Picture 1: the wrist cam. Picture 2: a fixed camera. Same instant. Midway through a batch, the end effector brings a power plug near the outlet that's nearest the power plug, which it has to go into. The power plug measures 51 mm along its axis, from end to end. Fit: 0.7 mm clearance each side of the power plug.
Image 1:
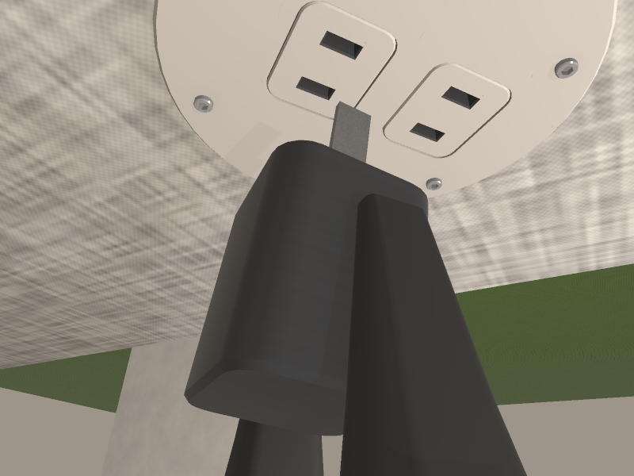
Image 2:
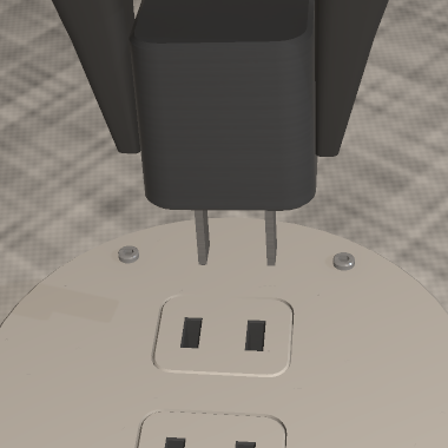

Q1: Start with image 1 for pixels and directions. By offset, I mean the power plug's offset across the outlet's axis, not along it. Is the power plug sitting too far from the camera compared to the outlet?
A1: No

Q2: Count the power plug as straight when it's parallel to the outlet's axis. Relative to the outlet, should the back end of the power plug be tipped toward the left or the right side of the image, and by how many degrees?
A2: Toward the right side, 6 degrees

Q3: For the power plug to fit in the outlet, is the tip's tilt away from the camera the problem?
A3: Yes
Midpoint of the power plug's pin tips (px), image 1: [337, 131]
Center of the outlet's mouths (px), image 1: [327, 68]
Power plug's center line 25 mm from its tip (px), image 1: [319, 244]
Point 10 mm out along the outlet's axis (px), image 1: [326, 101]
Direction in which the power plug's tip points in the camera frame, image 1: [0.13, -0.84, 0.53]
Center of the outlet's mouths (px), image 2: [223, 333]
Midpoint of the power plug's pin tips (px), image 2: [238, 256]
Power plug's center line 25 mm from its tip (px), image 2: [231, 142]
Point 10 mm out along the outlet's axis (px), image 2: [221, 297]
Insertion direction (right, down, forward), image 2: [0.09, 0.80, 0.59]
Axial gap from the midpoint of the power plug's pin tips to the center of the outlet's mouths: 21 mm
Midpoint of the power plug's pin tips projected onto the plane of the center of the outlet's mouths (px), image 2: [242, 337]
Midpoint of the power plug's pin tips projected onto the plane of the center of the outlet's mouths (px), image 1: [339, 56]

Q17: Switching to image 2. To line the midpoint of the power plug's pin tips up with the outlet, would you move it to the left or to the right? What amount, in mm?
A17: 4 mm left

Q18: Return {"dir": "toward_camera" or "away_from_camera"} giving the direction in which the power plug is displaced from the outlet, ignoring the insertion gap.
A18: {"dir": "toward_camera"}

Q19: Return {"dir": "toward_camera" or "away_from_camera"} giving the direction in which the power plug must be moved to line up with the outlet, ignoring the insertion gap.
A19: {"dir": "away_from_camera"}
